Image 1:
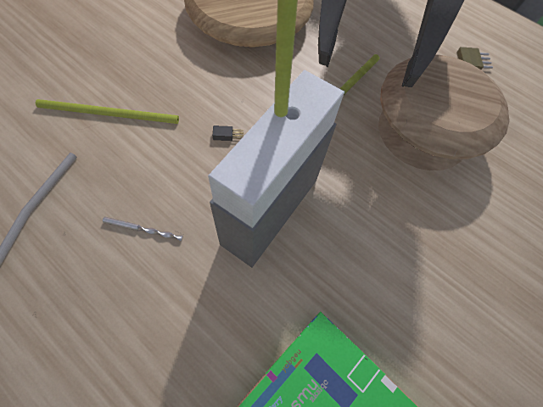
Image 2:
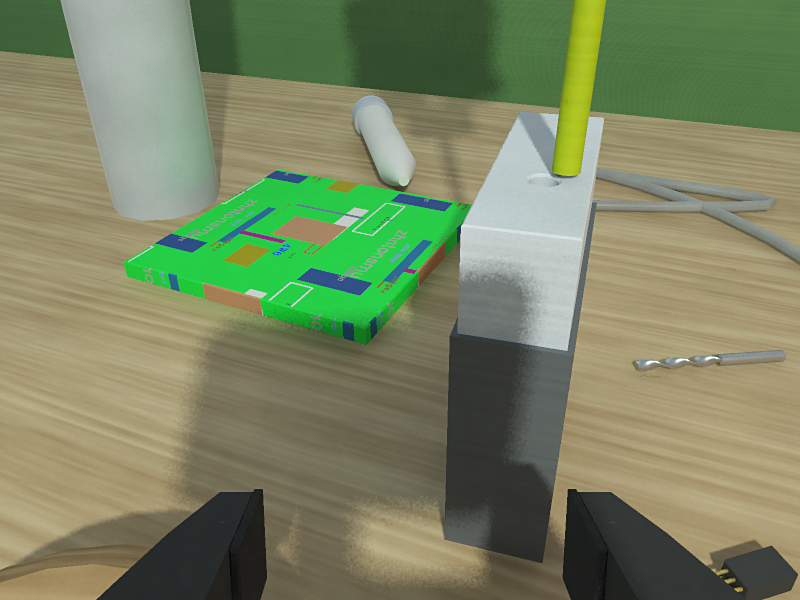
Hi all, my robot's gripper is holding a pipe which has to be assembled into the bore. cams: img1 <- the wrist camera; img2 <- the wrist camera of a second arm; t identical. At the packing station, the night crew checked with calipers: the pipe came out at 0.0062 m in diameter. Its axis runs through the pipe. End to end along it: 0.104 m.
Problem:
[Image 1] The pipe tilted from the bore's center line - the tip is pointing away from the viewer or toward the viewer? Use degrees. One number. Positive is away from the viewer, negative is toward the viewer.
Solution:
2
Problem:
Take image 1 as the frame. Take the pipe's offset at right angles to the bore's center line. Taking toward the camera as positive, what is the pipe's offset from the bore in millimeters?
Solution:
1 mm
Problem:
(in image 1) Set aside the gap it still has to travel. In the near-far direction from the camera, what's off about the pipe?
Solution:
It's too near the camera.
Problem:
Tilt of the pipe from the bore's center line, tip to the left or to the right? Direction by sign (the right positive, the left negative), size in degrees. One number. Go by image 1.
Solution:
2
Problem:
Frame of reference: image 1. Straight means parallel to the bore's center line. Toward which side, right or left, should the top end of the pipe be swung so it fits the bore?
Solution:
right
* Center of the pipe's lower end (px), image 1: (280, 111)
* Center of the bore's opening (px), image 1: (292, 113)
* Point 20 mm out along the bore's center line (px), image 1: (297, 81)
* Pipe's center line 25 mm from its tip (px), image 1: (283, 71)
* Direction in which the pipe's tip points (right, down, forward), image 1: [-0.01, 0.40, 0.92]
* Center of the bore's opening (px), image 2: (543, 179)
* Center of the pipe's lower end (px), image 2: (566, 171)
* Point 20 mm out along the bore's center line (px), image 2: (553, 86)
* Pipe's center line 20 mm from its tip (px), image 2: (579, 76)
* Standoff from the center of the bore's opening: 0.1 cm
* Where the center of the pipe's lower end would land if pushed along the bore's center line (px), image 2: (565, 176)
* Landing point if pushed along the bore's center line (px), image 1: (280, 113)
